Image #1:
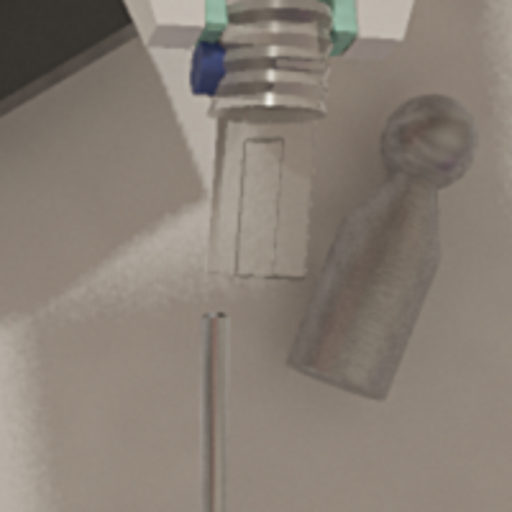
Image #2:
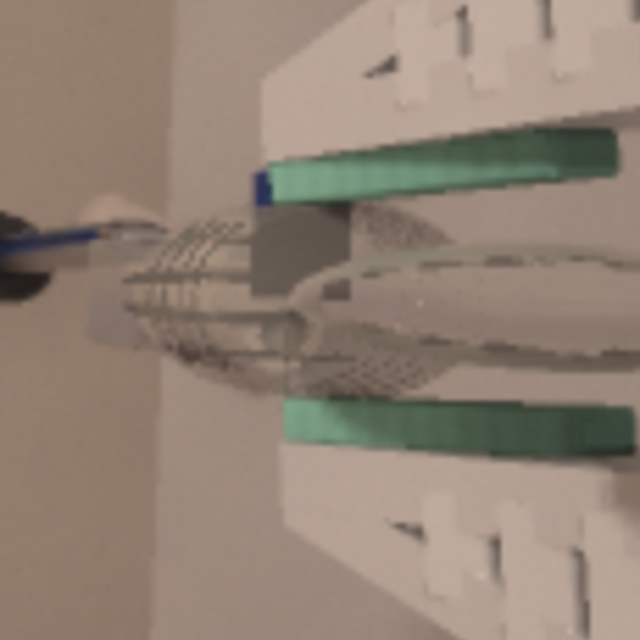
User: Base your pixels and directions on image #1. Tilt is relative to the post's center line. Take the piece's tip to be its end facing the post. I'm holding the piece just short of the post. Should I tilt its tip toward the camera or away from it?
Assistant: Toward the camera.

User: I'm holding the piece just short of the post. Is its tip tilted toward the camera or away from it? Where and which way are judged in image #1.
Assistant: Away from the camera.

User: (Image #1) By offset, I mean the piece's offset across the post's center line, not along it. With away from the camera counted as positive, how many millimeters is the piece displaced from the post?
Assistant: 0.7 mm

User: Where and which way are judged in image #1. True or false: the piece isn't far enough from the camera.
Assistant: False

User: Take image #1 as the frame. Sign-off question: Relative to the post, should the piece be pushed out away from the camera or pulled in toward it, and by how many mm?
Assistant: In toward the camera, 0.7 mm

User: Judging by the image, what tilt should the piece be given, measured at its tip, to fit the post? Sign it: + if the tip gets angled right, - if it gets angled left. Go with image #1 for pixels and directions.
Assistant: 4°

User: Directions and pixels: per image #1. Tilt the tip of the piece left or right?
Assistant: Right

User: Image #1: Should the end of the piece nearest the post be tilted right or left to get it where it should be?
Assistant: right

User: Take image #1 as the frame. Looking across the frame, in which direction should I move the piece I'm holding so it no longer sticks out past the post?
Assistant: To the left.
